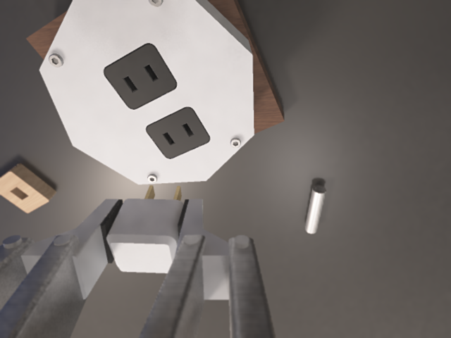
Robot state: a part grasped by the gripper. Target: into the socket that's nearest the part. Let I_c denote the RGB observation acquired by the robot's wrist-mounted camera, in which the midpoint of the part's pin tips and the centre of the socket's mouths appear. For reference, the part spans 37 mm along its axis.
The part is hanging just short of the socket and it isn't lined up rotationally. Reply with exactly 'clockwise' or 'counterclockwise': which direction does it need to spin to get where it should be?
counterclockwise

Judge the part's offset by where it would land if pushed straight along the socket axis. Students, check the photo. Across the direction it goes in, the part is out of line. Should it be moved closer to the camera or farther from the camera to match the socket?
Closer

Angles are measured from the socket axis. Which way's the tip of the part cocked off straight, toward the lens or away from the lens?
Toward

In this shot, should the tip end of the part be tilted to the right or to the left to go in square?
It should be tilted to the left.

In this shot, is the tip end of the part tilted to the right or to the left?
It's tilted to the right.
